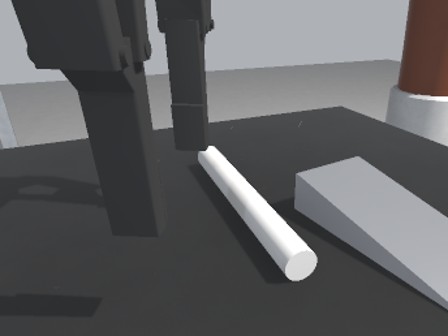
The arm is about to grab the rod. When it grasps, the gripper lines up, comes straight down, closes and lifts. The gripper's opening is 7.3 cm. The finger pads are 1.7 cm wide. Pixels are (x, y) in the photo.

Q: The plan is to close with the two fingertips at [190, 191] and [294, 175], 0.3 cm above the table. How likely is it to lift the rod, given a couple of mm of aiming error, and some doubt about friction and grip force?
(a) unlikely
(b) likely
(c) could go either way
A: b
